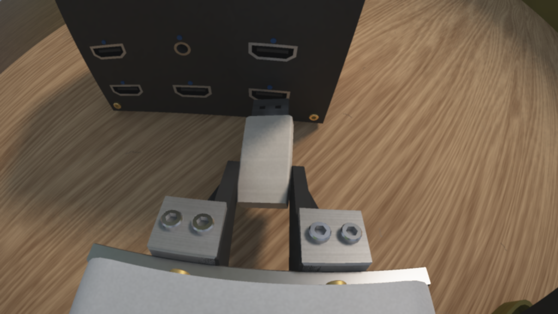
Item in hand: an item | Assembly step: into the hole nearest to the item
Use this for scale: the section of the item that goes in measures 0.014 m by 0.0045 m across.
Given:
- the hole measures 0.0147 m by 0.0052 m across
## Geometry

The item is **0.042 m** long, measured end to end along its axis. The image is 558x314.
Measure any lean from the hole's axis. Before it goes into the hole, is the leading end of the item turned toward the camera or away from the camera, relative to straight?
toward
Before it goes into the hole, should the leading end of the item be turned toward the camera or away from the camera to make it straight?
away
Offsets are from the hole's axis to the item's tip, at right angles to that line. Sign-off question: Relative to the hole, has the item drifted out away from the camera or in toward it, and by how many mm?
In toward the camera, 2.3 mm
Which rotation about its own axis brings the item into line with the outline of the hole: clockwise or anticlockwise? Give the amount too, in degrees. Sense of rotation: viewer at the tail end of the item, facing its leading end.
12° clockwise
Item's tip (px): [271, 102]
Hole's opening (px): [269, 95]
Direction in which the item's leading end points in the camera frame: [0.06, -0.90, 0.43]
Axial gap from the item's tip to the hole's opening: 5.3 mm
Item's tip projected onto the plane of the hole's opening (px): [272, 92]
